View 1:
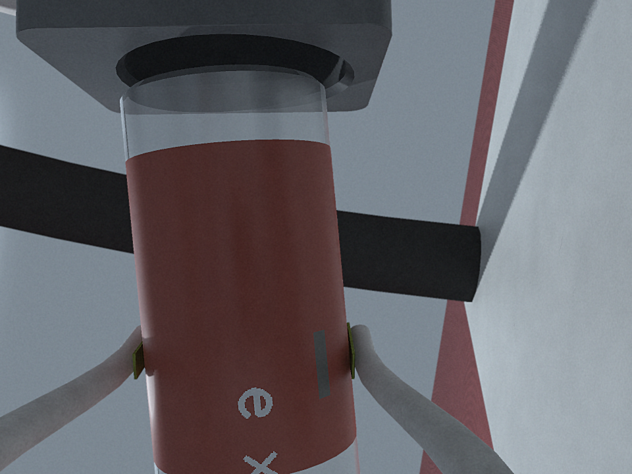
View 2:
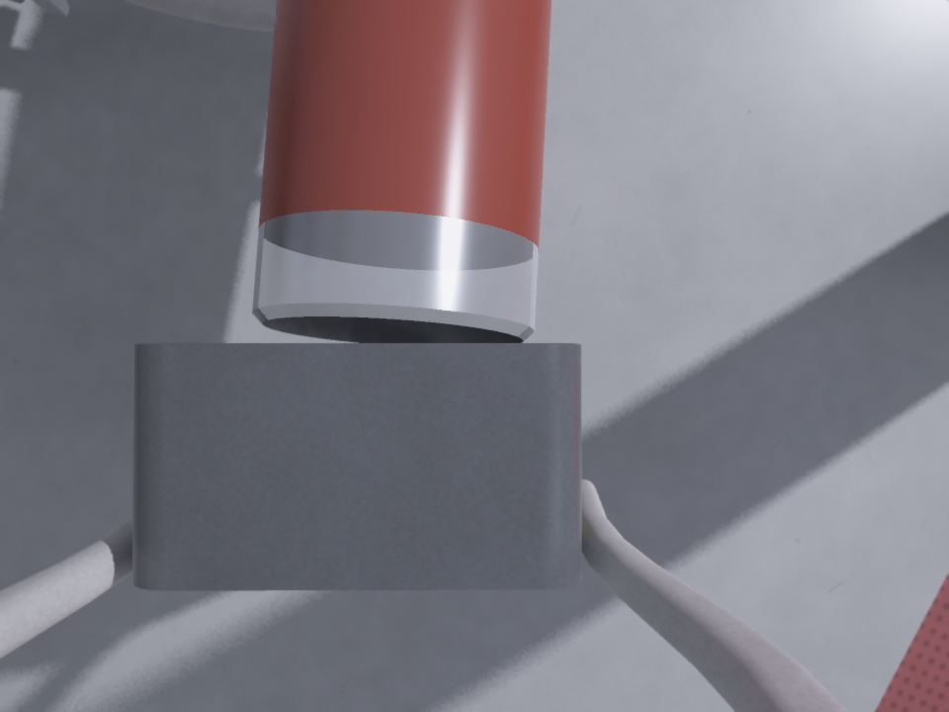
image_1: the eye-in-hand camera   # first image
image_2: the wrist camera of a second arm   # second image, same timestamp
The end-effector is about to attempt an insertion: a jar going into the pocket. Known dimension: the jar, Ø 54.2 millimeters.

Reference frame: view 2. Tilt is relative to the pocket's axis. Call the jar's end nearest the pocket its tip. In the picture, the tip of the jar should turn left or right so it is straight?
right
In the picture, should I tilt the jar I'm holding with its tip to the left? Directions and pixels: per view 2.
No
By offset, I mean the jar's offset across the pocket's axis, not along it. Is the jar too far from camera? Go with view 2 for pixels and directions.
No
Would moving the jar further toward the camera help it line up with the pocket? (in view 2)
No
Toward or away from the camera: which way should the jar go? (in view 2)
Away from the camera
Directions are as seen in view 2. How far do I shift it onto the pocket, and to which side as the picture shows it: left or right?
2 mm to the left
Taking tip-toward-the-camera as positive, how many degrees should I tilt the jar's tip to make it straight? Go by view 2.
-4.0 degrees
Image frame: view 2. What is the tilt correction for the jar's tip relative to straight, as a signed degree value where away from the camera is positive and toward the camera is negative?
+4.0°
